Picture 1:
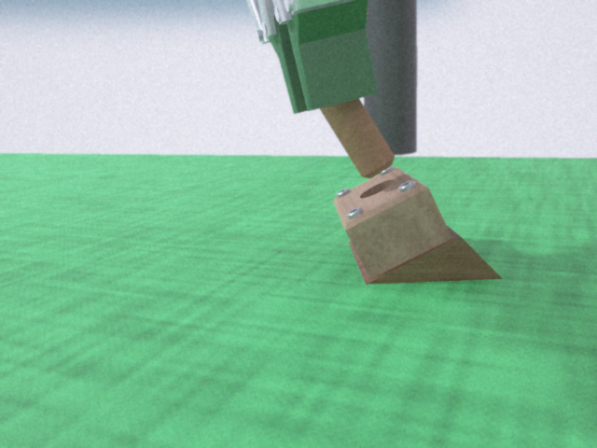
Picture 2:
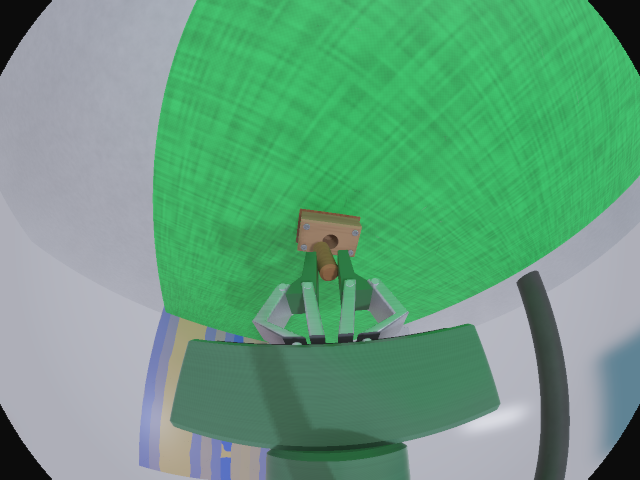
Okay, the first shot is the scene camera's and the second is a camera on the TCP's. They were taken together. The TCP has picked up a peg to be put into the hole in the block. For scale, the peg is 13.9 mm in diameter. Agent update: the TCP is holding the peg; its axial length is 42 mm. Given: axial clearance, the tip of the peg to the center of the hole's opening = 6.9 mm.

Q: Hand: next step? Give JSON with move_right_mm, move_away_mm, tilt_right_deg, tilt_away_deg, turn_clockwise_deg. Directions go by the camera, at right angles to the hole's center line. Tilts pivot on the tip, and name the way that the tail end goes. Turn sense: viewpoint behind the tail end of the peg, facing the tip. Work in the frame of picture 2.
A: {"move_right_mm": 9.0, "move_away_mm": -1.2, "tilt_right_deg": -7, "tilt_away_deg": 3, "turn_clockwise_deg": 0}
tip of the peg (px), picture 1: (380, 171)
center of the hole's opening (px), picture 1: (376, 188)
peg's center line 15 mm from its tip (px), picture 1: (358, 135)
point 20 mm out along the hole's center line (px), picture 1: (353, 141)
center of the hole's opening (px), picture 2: (330, 241)
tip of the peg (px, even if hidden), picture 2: (320, 248)
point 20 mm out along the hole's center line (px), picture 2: (332, 253)
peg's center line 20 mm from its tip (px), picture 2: (324, 259)
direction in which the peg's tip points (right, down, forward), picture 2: [-0.15, -0.39, 0.91]
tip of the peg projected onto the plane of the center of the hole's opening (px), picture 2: (320, 244)
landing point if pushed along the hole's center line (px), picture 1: (389, 187)
